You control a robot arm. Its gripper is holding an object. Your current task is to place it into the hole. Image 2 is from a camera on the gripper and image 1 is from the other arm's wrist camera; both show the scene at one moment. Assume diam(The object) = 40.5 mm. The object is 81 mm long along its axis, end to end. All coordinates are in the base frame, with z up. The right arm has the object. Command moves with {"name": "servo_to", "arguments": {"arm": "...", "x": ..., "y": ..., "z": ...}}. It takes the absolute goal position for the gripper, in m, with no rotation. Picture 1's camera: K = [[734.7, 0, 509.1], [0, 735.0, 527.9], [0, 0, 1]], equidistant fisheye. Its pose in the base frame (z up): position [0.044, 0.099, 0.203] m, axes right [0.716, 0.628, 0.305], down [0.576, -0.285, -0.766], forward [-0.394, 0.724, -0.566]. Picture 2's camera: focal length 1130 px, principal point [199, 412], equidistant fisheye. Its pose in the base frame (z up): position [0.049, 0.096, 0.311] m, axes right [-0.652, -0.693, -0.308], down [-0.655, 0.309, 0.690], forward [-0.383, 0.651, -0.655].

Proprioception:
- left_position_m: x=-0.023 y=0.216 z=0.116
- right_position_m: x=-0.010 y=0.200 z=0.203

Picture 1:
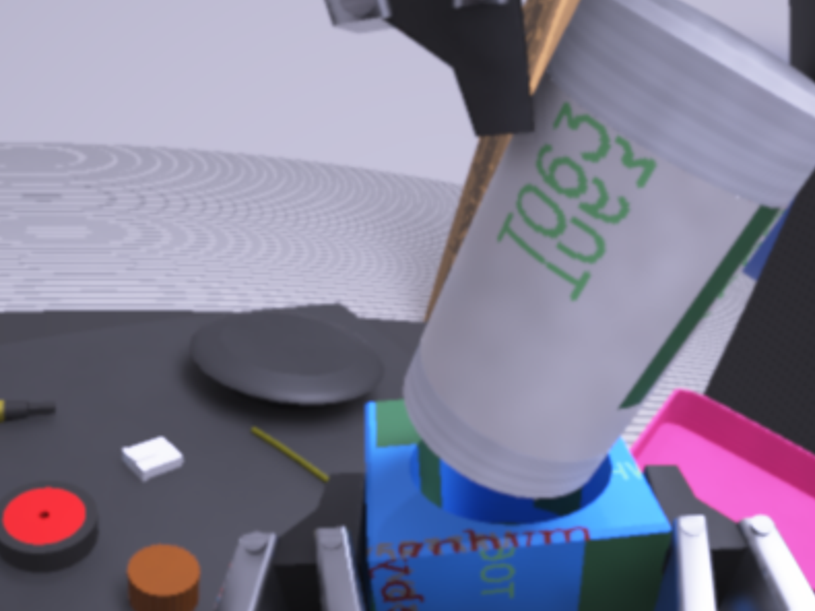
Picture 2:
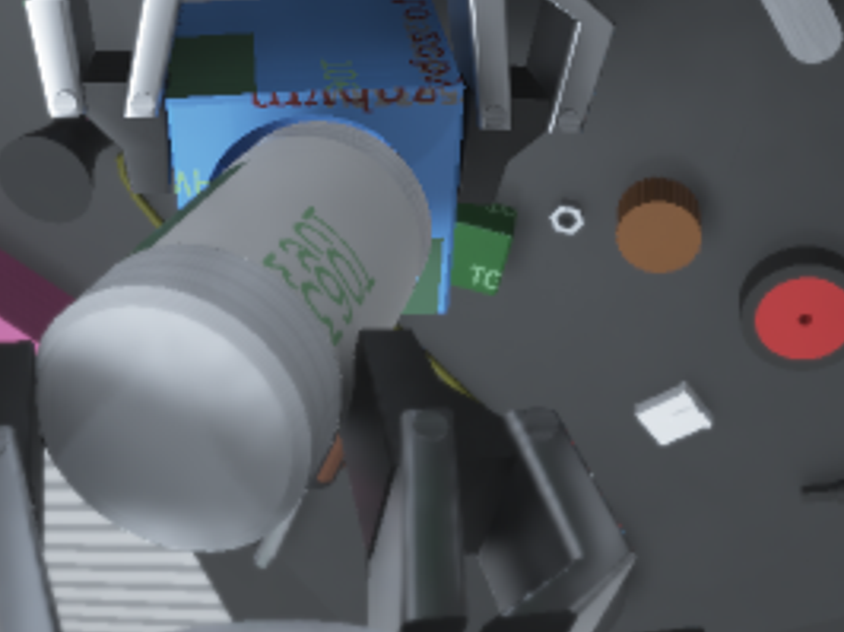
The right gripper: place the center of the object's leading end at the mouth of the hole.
{"name": "servo_to", "arguments": {"arm": "right", "x": -0.010, "y": 0.209, "z": 0.191}}

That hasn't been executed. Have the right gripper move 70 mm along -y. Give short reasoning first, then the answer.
Now at x=-0.010 y=0.200 z=0.203
Move by x=0.000 y=-0.070 z=0.000
x: -0.010 + 0.000 = -0.010
y: 0.200 - 0.070 = 0.130
z: 0.203 + 0.000 = 0.203
So: {"name": "servo_to", "arguments": {"arm": "right", "x": -0.010, "y": 0.130, "z": 0.203}}
